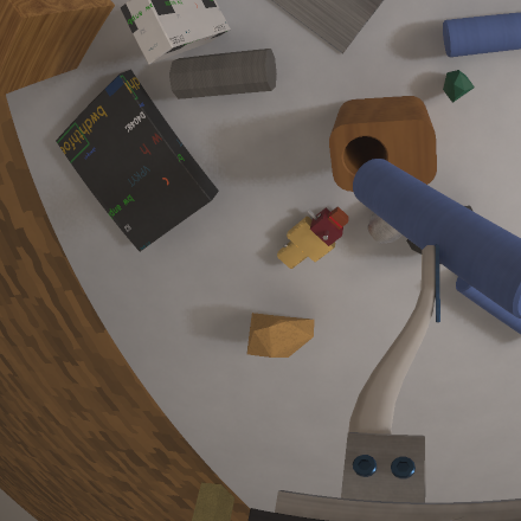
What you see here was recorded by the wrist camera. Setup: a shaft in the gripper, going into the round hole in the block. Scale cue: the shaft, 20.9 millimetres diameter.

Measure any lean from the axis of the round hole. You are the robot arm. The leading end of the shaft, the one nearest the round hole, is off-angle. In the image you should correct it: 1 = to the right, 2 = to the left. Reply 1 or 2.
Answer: 1
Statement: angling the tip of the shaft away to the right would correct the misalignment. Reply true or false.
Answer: true
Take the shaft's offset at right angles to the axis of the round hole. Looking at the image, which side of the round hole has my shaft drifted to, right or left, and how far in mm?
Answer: Right, 4.2 mm
